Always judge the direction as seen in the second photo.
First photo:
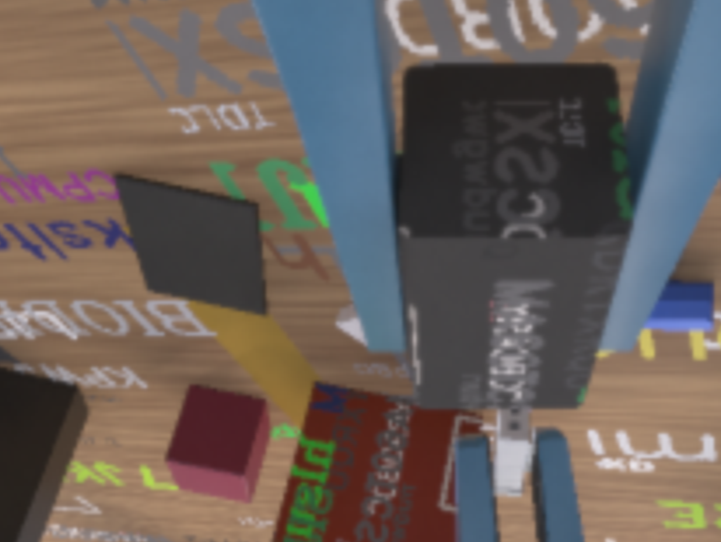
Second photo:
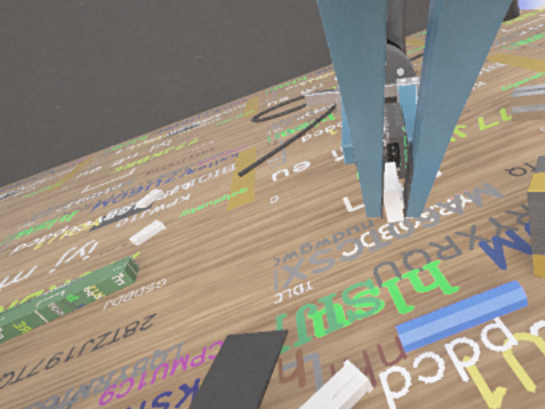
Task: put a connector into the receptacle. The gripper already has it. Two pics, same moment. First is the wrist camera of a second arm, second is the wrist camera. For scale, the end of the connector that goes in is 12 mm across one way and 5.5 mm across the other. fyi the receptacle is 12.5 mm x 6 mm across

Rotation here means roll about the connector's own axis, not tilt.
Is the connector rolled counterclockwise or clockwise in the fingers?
counterclockwise

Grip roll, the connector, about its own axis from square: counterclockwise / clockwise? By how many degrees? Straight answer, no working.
11 deg counterclockwise
